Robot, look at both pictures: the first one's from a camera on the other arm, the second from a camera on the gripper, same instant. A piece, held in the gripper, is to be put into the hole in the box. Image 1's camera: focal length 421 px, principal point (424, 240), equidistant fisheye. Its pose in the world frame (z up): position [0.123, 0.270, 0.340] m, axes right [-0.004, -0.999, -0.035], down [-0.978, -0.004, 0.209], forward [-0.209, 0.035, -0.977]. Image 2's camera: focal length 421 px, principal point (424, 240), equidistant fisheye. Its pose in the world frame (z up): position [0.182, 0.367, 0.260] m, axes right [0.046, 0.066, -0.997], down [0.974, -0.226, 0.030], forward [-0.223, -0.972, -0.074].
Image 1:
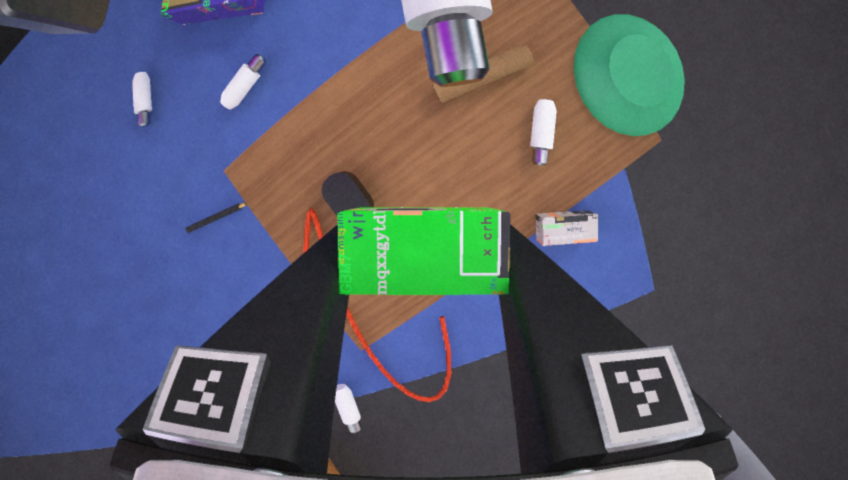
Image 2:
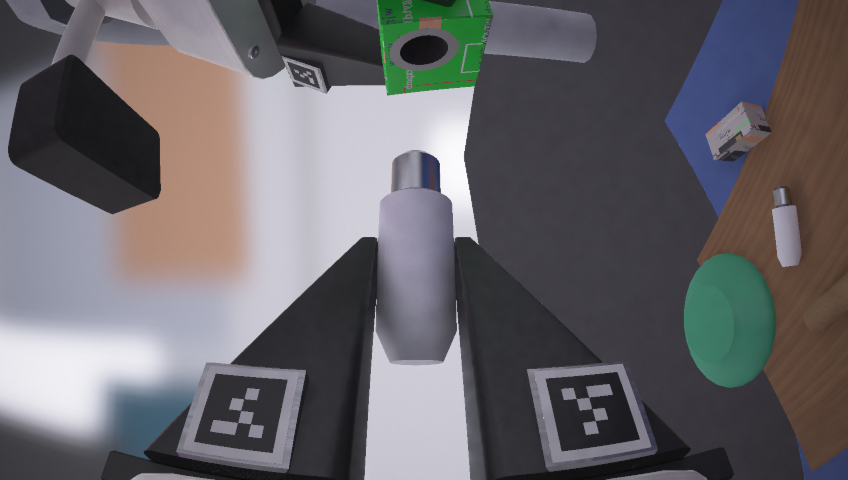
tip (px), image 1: (461, 82)
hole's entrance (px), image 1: (404, 209)
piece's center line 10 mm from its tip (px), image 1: (452, 37)
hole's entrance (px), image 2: (424, 50)
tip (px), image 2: (415, 159)
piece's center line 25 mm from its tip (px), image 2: (416, 247)
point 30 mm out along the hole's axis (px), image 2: (443, 149)
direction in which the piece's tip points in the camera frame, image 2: [-0.01, -0.92, 0.39]
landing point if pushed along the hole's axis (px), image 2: (402, 77)
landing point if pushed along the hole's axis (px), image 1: (461, 210)
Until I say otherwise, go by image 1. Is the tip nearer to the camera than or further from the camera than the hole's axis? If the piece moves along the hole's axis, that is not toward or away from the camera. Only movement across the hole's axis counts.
nearer
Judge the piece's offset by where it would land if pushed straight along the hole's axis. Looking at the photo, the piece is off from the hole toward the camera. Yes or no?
Yes
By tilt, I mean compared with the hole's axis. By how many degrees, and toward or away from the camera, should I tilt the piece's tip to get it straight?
9 degrees, toward the camera.
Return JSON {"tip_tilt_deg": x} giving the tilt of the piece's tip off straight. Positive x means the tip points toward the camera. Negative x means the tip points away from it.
{"tip_tilt_deg": -9}
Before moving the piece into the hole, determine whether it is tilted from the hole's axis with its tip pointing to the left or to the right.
right
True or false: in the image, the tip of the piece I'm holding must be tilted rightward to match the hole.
False
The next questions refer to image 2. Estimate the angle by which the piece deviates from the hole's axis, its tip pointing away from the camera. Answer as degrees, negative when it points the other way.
11
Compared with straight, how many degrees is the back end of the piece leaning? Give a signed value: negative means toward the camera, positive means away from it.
-11°
